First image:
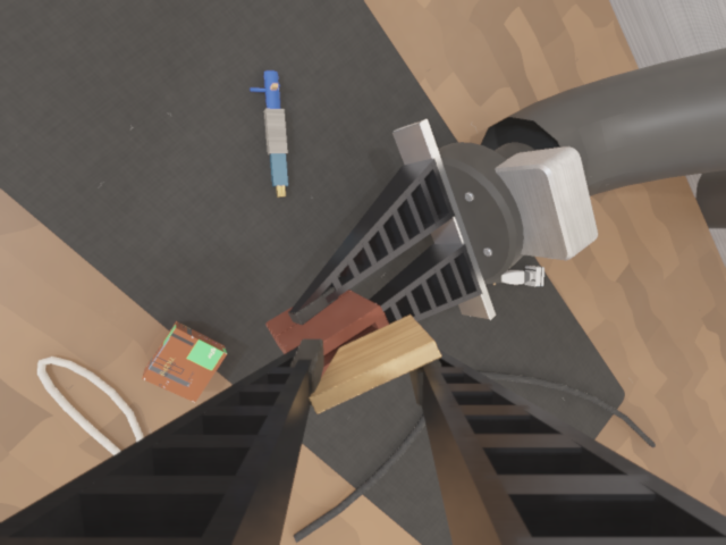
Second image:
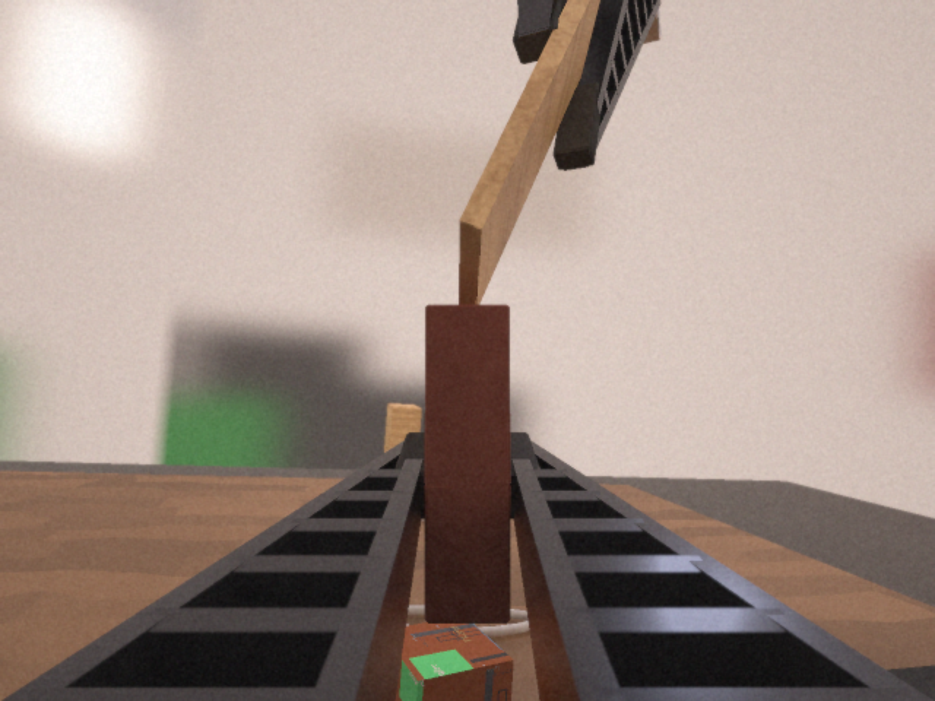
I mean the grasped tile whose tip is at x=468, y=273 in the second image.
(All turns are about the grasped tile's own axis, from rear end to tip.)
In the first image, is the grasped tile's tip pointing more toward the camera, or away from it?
Away
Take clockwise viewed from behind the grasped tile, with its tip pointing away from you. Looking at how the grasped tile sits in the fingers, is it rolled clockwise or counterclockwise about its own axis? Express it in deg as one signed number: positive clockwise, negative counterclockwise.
-25
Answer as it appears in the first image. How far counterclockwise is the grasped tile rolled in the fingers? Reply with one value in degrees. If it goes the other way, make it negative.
25
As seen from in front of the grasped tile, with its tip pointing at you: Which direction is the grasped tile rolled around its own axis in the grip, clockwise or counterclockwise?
Clockwise
